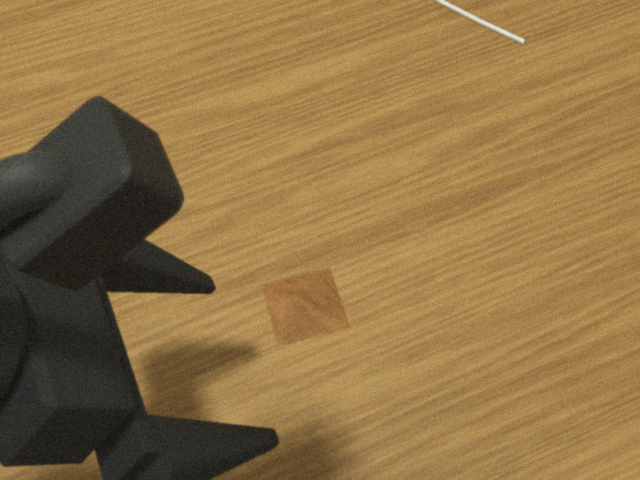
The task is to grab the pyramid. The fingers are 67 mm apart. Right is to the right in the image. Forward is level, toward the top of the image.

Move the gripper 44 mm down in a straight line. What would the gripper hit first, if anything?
Nothing
